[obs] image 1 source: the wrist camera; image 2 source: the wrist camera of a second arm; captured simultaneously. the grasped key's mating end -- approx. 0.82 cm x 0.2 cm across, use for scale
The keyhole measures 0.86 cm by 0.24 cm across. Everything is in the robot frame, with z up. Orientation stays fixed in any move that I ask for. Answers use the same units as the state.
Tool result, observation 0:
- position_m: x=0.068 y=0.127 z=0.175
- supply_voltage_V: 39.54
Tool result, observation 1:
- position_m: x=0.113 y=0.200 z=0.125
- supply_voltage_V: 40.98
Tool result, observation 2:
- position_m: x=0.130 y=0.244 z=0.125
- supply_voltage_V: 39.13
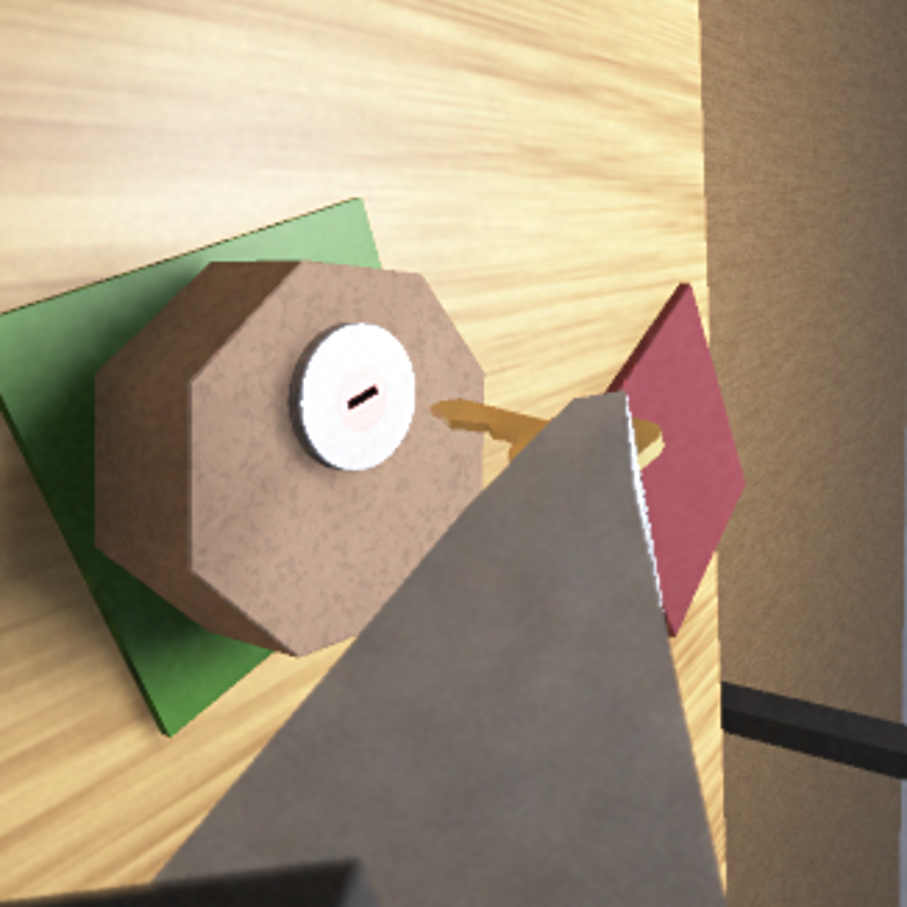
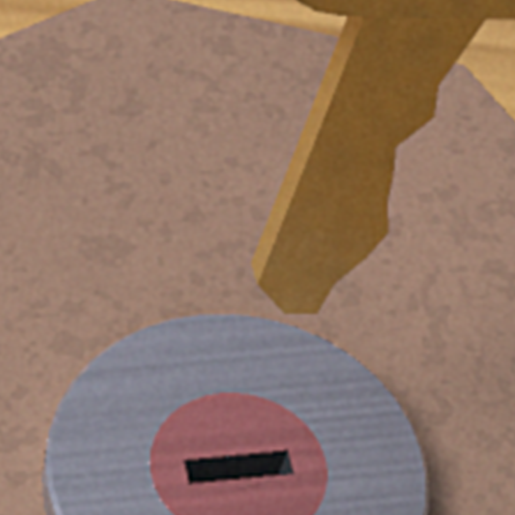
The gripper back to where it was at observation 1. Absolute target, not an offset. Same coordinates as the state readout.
x=0.113 y=0.200 z=0.125
